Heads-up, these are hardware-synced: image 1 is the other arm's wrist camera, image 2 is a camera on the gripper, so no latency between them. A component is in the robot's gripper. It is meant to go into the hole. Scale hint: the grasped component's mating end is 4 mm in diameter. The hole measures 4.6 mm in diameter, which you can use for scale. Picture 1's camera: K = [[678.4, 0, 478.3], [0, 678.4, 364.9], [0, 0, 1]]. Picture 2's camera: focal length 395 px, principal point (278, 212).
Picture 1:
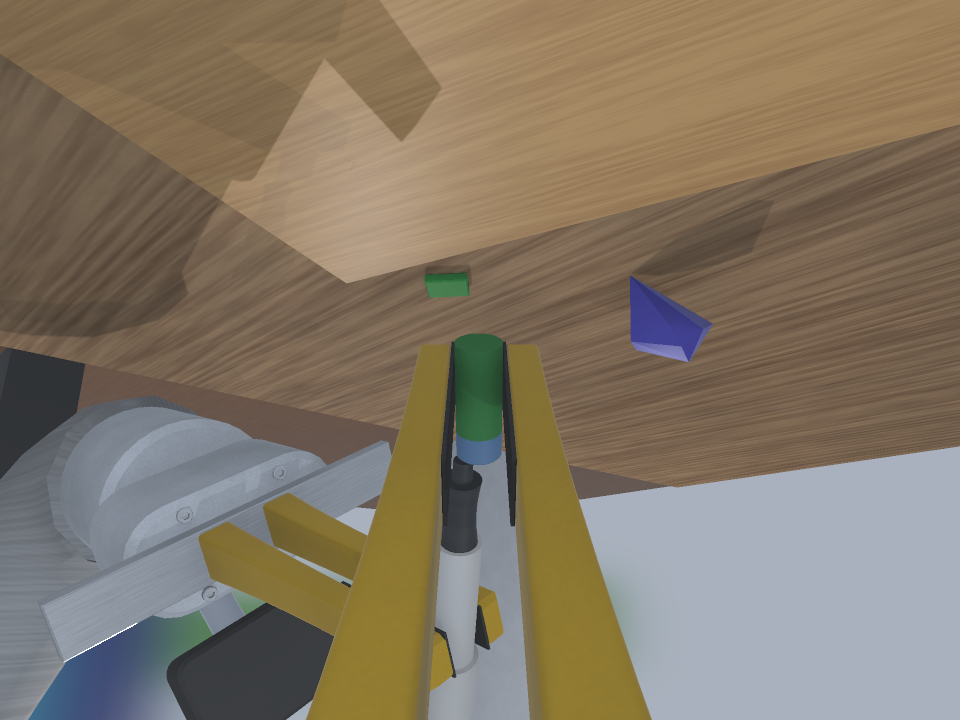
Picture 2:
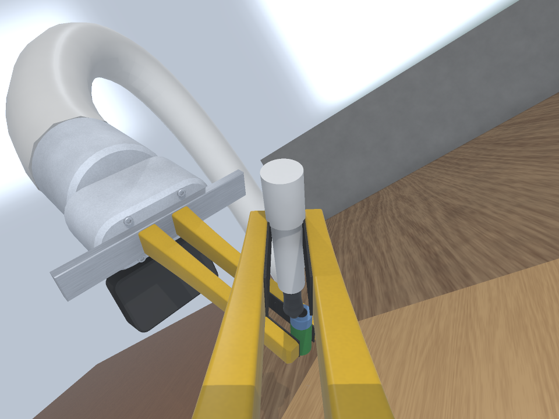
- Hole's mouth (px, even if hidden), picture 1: (478, 453)
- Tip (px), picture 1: (463, 459)
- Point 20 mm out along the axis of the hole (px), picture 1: (479, 534)
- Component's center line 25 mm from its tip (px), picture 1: (457, 559)
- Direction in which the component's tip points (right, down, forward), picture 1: [0.06, -0.91, -0.42]
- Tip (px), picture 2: (294, 314)
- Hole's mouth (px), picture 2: (301, 312)
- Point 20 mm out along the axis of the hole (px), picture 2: (301, 278)
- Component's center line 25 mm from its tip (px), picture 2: (290, 273)
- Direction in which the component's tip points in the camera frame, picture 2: [0.07, 0.75, 0.66]
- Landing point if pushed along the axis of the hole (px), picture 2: (294, 315)
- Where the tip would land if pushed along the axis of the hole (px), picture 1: (463, 456)

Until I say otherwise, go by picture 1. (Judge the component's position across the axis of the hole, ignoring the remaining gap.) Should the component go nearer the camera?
No

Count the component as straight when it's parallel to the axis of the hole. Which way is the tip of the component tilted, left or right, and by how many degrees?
Right, 4 degrees

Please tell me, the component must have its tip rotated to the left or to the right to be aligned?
To the left.

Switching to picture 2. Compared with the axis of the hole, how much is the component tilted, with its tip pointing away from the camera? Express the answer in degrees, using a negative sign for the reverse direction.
3

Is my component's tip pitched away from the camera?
Yes.
